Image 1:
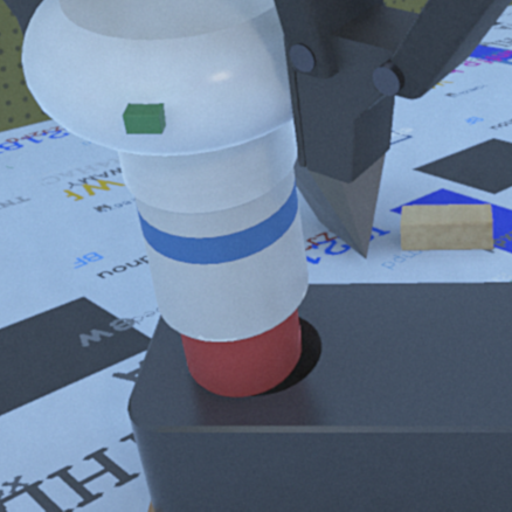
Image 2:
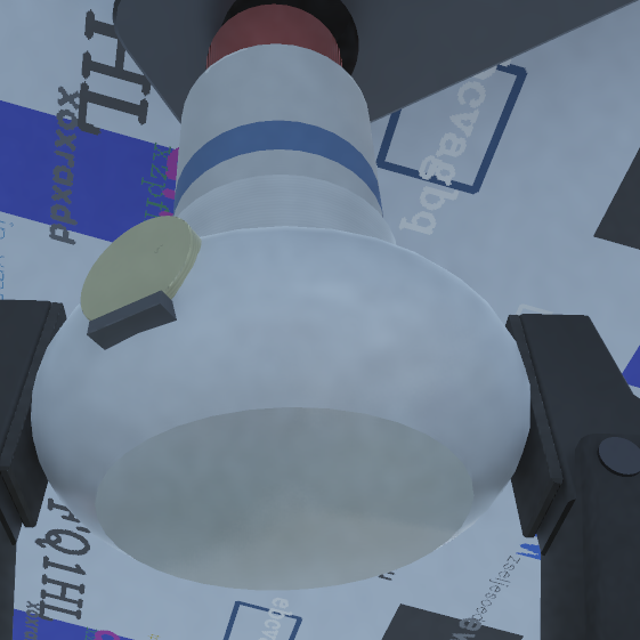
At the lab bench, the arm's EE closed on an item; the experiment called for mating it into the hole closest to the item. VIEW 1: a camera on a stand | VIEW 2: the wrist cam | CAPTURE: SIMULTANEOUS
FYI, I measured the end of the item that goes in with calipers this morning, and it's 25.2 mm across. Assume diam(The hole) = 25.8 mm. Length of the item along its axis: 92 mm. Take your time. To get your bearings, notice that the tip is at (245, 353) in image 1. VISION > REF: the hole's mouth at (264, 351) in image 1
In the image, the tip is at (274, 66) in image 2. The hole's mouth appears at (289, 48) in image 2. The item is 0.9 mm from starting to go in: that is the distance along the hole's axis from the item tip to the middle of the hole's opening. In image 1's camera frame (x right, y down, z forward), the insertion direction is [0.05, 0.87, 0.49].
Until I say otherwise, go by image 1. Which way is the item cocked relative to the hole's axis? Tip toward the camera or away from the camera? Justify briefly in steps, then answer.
If it were straight, the item would be seen about 47° from end-on
It's seen about 43° from end-on
Its back end leans 47 - 43 = 4° toward the camera, so its tip points away from the camera
Answer: Away

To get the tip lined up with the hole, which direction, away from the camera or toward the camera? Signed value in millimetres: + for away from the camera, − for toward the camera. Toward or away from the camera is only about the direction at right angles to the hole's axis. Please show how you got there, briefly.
Image 1: tip at (245, 353), hole at (264, 351)
Image 2: tip at (274, 66), hole at (289, 48)
Let g be the gap along the axis, d the offset away from image 1's camera, and s the offset to the right in image 1
s ≈ -4.1 mm
In image 1 it looks 0.5 mm out along the axis: 0.73 g + 0.69 d + 0.01 s = 0.5
In image 2 it looks 3.3 mm out along the axis: 0.44 g - 0.6 d - 0.67 s = 3.3
Solving: g = 1.0 mm, d = -0.2 mm
Answer: +0.2

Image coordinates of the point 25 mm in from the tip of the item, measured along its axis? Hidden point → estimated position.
(230, 270)

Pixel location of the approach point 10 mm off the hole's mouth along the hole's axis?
(258, 318)

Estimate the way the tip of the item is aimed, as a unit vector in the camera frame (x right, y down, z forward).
[0.03, 0.84, 0.55]

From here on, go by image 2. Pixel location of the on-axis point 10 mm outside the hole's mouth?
(288, 75)

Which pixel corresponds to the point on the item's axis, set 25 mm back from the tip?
(276, 145)

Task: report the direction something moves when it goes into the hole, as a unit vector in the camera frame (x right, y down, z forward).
[0.00, -0.72, 0.70]

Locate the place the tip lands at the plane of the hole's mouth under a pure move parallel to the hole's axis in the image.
(274, 64)

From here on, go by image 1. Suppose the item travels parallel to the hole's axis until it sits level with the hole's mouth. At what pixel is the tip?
(245, 356)

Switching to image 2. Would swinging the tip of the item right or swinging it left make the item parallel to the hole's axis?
Right

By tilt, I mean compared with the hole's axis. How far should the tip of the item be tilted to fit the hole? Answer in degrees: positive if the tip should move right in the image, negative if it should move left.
+3°
